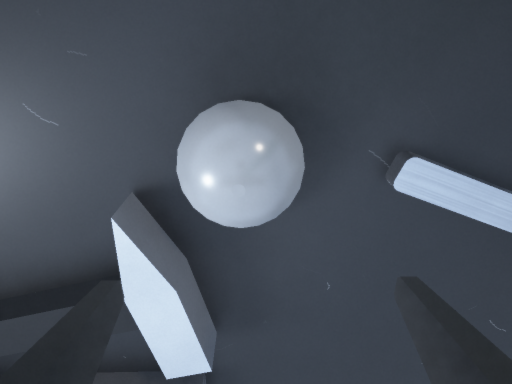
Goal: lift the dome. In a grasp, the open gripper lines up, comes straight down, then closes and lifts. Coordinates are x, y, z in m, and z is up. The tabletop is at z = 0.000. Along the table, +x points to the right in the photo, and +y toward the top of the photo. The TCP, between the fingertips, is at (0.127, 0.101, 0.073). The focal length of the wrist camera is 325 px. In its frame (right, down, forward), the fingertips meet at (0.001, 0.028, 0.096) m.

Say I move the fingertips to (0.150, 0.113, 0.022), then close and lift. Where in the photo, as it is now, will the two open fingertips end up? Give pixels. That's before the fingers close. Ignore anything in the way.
(216, 184) and (406, 182)

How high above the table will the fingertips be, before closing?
0.022 m

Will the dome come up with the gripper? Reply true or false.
false

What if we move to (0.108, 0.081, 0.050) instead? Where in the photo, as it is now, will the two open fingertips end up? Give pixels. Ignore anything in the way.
(105, 288) and (315, 286)

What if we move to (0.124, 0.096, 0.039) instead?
(149, 240) and (351, 238)

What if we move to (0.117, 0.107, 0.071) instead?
(89, 269) and (364, 265)

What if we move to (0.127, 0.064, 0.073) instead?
(141, 373) and (376, 370)
